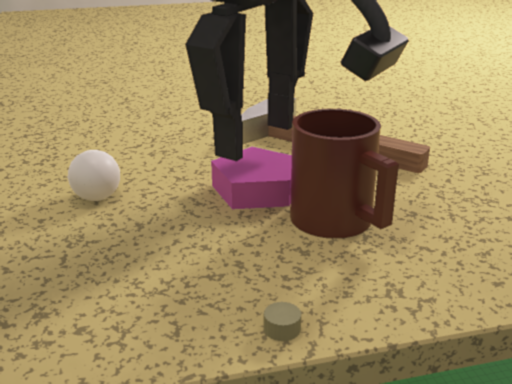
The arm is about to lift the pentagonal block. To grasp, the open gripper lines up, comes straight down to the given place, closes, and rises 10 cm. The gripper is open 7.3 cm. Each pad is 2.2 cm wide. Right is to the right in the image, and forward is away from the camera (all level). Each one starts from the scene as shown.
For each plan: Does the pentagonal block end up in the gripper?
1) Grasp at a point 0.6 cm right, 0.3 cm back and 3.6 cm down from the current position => No.
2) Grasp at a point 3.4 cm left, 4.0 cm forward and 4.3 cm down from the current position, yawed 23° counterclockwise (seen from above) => No.
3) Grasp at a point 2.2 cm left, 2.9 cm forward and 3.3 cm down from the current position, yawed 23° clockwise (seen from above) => Yes.
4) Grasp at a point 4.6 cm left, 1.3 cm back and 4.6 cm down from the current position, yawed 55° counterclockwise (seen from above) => No.
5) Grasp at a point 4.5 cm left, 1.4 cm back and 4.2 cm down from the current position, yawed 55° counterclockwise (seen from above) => No.
